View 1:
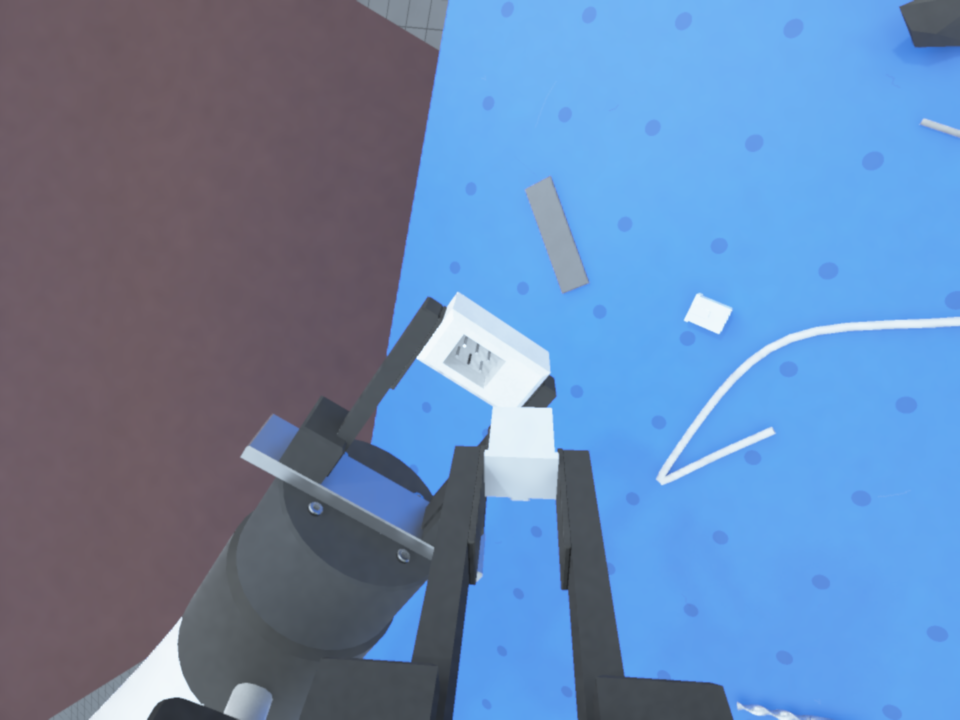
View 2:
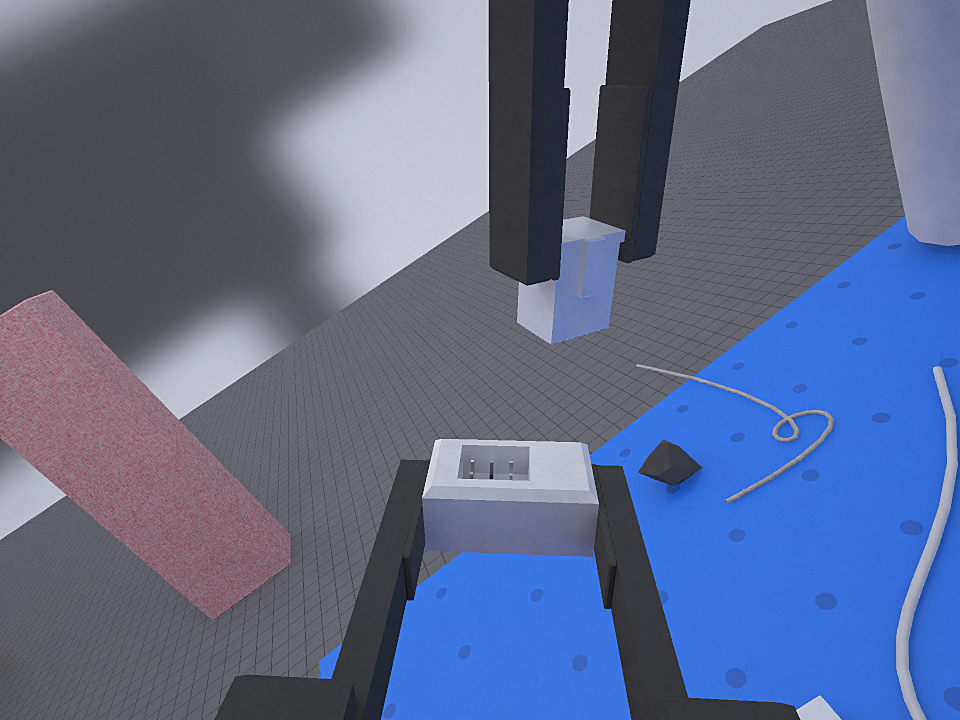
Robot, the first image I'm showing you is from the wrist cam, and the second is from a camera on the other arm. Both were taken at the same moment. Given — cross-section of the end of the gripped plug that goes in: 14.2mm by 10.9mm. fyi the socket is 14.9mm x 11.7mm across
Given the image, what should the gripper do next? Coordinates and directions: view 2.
Tilt the gripped plug's rear end 2° away from the camera, pivoting on its leading end. Turn it 35° clockwise, as seen from its rear end. Shift the gripped plug 13 mm left and 7 mm towards the camera. Then slide it straight in.
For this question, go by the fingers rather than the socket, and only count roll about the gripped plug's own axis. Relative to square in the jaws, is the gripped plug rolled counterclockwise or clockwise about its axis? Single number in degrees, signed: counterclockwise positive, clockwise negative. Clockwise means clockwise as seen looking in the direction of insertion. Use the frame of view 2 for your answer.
0
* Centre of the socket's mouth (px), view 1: [474, 362]
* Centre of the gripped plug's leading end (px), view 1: [521, 424]
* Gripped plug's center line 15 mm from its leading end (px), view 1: [521, 464]
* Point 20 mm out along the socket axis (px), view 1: [467, 396]
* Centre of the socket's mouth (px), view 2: [494, 461]
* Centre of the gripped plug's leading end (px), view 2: [562, 326]
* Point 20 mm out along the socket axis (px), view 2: [494, 379]
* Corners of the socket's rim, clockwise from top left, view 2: [462, 444], [529, 446], [530, 480], [457, 478]
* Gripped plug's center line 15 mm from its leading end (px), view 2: [568, 252]
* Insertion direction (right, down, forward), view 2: [0.01, 0.89, 0.45]
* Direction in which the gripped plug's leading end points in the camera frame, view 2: [-0.01, 0.87, 0.49]
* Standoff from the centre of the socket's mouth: 29 mm
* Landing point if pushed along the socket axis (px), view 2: [554, 446]
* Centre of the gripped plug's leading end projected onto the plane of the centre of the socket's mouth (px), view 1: [522, 370]
